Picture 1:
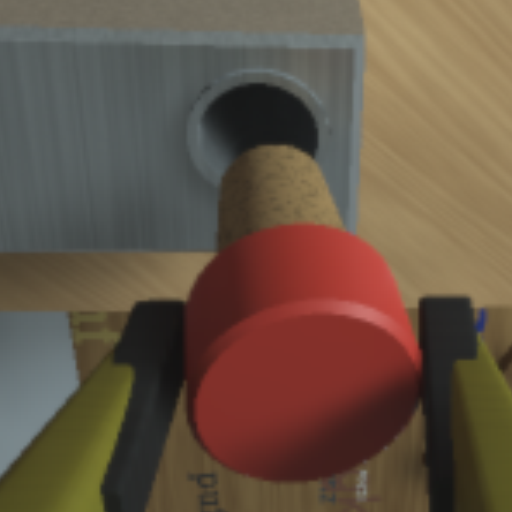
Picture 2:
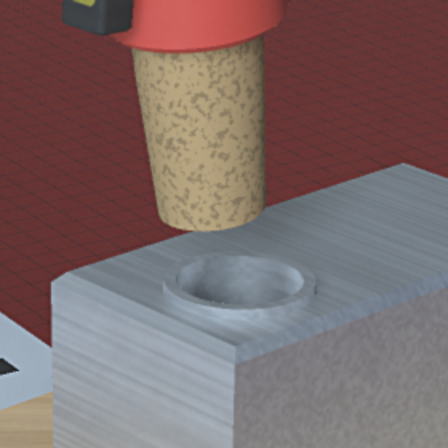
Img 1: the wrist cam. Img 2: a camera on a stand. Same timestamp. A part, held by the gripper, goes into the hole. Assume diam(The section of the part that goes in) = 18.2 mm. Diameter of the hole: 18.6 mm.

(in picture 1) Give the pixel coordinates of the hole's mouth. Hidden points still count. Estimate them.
(258, 138)

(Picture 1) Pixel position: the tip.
(272, 191)

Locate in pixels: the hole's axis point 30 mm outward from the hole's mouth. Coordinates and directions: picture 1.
(248, 241)

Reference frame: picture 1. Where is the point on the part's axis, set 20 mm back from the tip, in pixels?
(286, 269)

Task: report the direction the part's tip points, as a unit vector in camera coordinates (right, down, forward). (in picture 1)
[-0.21, -0.47, 0.86]

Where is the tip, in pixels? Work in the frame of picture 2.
(212, 207)

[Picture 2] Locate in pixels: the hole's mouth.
(239, 279)

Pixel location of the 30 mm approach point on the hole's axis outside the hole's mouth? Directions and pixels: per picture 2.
(244, 80)

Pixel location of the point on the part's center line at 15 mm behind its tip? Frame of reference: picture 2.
(203, 110)

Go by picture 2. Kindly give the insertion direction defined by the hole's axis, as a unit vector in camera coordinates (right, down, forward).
[0.00, 0.88, 0.48]

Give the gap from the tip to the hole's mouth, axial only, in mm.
10.7 mm

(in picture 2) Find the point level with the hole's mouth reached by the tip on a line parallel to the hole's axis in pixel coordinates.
(211, 276)

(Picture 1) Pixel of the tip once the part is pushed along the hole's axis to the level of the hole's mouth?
(274, 158)

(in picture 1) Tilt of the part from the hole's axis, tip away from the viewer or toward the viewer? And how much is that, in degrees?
Toward, 1°

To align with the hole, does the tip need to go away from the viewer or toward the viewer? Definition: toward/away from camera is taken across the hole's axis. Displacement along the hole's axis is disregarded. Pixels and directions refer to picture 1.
Toward

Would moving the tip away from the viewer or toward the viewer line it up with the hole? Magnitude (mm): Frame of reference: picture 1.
Toward, 3.3 mm

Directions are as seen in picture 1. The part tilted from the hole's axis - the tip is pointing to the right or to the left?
Left

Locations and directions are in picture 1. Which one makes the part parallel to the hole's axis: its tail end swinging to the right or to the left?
Left

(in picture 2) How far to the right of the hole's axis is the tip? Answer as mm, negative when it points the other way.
-4.2

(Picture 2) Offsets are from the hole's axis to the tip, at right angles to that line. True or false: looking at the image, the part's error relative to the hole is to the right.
False
